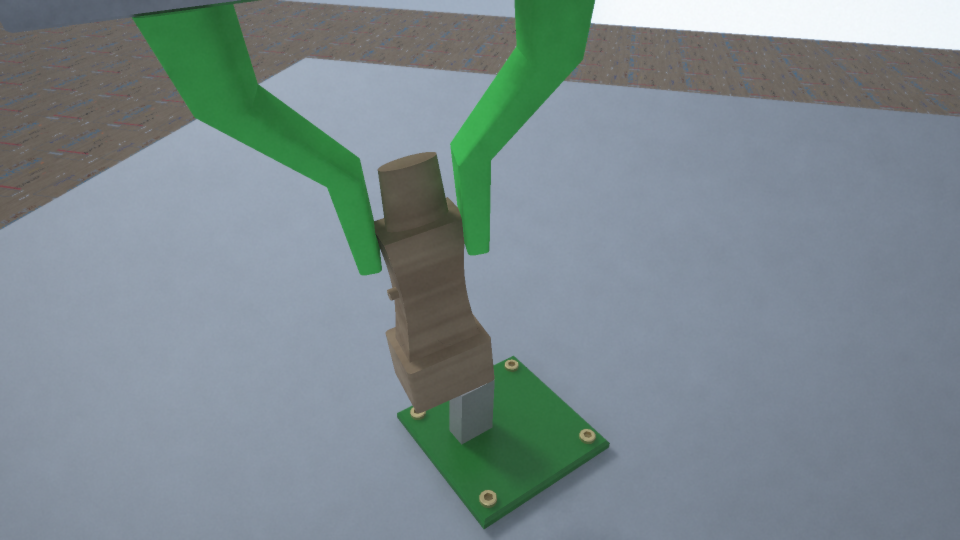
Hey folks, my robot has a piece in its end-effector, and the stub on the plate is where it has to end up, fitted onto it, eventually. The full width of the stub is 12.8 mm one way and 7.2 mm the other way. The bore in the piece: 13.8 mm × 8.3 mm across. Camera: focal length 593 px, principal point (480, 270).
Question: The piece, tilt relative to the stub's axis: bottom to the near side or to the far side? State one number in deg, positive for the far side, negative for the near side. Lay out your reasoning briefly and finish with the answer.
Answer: If it were straight, the piece would be seen about 45° from end-on
It's seen about 42° from end-on
Its rear end leans 45 - 42 = 3° to the near side, so its bottom points to the far side
=> 3

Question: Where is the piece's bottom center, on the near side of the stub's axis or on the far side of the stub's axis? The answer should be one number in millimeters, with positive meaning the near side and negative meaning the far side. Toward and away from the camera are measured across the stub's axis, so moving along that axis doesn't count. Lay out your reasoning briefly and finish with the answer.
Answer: Bottom at (444, 375), stub at (471, 381)
Gap along the axis ≈ 17.4 mm
Pushed straight on, it lands at (444, 417)
Its miss has a component of 35.9 px to the near side
Scale that way ≈ 2.41 px/mm
Offset = 35.9 / 2.41 = 14.9 mm
=> 14.9

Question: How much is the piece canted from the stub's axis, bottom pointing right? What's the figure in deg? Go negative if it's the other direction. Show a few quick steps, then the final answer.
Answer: Bottom at (444, 375)
50 mm back along its center line: (419, 230)
If it were straight, that would be at (441, 221)
The difference has a component of 21.9 px left
At about 4.3 px/mm, that's 21.9 / 4.3 = 5.1 mm
Its rear end leans asin(5.1 / 50) = 6° that way, so its bottom points right
=> 6

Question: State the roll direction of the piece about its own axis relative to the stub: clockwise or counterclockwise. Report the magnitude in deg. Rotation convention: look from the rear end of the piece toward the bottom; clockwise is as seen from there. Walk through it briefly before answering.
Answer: Across its bottom, its midline runs from (405, 392) to (481, 359)
Matched to the stub, that would run from (408, 396) to (478, 355)
So it's rolled about 9° clockwise
=> 9° clockwise

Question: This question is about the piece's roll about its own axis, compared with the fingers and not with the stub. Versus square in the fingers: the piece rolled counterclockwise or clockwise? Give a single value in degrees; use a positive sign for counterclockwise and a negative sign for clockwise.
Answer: 16

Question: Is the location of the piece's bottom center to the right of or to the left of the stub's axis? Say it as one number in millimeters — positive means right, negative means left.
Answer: -8.3

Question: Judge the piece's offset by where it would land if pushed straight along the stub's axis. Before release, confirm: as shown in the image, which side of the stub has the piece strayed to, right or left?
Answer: Left

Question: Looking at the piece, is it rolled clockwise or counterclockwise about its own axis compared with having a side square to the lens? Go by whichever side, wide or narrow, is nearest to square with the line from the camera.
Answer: Counterclockwise

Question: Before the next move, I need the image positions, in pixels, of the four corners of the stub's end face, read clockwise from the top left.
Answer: (449, 382), (481, 366), (494, 379), (461, 396)

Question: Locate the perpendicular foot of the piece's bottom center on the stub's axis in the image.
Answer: (472, 340)
